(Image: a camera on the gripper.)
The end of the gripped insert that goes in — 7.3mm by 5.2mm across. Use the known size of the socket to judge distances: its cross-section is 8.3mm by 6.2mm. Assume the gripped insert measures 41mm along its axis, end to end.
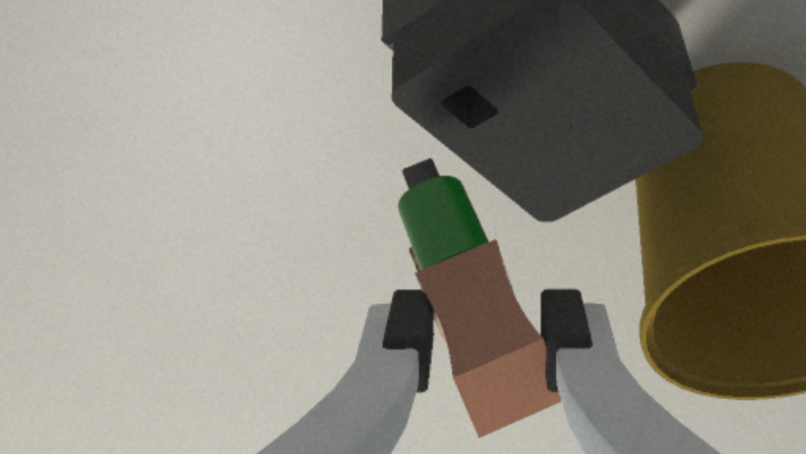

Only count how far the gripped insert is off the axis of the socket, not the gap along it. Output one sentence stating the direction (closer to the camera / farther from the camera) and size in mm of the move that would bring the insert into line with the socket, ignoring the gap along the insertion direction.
Move it 6.9 mm closer to the camera.
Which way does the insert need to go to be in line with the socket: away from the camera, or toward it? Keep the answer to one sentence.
It needs to go toward the camera.
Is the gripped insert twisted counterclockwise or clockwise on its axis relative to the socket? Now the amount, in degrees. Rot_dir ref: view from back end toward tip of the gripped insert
clockwise, 26.0°
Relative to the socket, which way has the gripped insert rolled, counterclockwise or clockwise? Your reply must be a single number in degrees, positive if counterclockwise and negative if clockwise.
-26.0
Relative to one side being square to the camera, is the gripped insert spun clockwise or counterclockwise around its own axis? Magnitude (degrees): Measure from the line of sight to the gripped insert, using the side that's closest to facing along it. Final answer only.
clockwise, 1.2°
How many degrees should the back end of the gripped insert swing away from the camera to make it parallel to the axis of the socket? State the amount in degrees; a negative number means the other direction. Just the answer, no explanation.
+5.1
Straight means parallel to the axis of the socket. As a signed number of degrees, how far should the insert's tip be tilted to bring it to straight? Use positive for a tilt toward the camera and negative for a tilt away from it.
+5.1°
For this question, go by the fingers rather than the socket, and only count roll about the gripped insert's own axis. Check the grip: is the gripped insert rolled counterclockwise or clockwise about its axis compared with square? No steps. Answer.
counterclockwise
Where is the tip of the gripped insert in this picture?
[421, 178]
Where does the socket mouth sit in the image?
[469, 107]
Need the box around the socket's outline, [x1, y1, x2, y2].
[438, 83, 500, 129]
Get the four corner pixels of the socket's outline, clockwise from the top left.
[438, 102], [468, 83], [500, 112], [470, 129]
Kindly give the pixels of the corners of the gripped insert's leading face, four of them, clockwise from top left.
[400, 168], [431, 156], [442, 186], [412, 199]
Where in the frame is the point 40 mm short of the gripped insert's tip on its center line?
[506, 382]
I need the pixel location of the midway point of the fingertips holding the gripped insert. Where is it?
[487, 313]
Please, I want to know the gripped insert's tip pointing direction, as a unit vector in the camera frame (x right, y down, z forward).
[-0.32, -0.56, 0.76]
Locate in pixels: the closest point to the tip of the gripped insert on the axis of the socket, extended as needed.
[471, 146]
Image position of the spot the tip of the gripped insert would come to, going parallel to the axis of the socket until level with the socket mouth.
[421, 138]
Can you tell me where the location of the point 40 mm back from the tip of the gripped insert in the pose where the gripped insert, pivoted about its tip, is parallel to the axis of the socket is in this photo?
[424, 411]
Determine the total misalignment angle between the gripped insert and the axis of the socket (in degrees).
16.5°
